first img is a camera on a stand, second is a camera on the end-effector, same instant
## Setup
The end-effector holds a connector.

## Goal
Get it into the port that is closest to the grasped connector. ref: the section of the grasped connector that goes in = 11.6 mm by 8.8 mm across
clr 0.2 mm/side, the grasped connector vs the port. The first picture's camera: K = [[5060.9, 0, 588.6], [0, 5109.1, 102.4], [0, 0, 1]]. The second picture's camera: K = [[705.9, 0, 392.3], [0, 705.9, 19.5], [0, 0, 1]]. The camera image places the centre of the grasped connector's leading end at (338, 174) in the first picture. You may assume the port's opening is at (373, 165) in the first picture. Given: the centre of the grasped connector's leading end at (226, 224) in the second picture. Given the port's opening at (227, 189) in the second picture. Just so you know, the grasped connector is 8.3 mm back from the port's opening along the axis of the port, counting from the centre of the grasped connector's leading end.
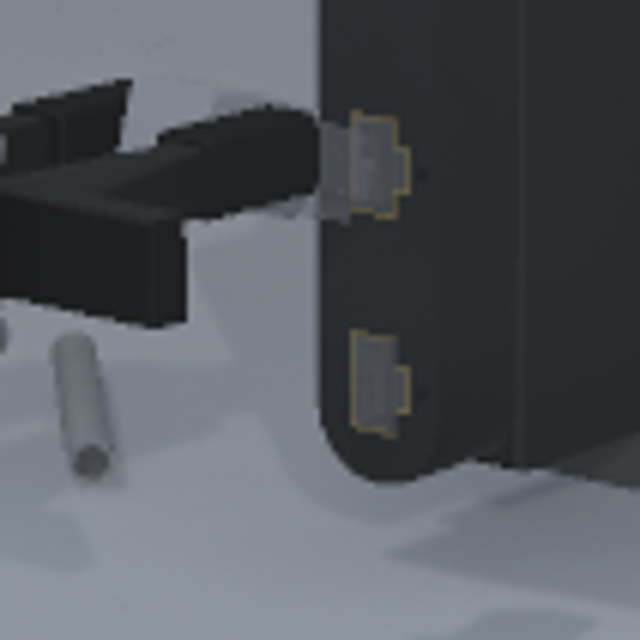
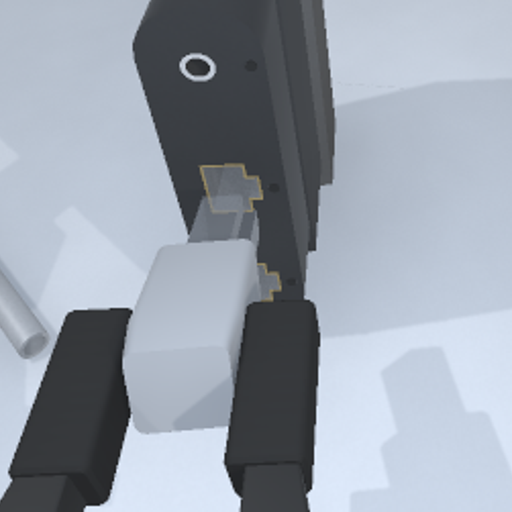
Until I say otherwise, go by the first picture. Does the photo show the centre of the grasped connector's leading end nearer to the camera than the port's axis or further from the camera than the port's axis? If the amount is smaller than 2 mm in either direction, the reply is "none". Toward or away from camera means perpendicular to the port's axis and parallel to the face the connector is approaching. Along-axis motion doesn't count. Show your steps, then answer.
The first picture: tip at (338, 174), port at (373, 165)
The second picture: tip at (226, 224), port at (227, 189)
Let g be the gap along the axis, d the offset away from the first picture's camera, and s the offset downward in the first picture
s ≈ 0.0 mm
In the first picture it looks 4.6 mm out along the axis: 0.67 g + 0.75 d = 4.6
In the second picture it looks 1.0 mm across the axis (right is positive): -0.81 d + 0.59 s = 1.0
Solving: g = 8.2 mm, d = -1.2 mm
Answer: none
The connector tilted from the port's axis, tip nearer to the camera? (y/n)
No
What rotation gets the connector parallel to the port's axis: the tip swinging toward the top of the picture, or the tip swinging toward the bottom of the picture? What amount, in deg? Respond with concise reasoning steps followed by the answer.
Tip at (338, 174)
10 mm back along its center line: (292, 163)
If it were straight, that would be at (286, 188)
The difference has a component of 23.0 px toward the top of the picture
At about 7.97 px/mm, that's 23.0 / 7.97 = 2.9 mm
Its rear end leans asin(2.9 / 10) = 17° that way, so its tip points toward the bottom of the picture
Answer: Up, 17°
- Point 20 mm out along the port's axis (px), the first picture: (271, 192)
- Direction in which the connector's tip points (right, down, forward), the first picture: [0.54, 0.16, 0.83]
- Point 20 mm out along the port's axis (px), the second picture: (208, 285)
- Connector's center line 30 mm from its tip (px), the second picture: (191, 351)
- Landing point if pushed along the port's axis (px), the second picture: (233, 187)
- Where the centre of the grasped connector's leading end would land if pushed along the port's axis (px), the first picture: (380, 163)
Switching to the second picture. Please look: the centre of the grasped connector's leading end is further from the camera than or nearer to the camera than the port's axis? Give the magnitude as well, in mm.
Nearer, 0.7 mm
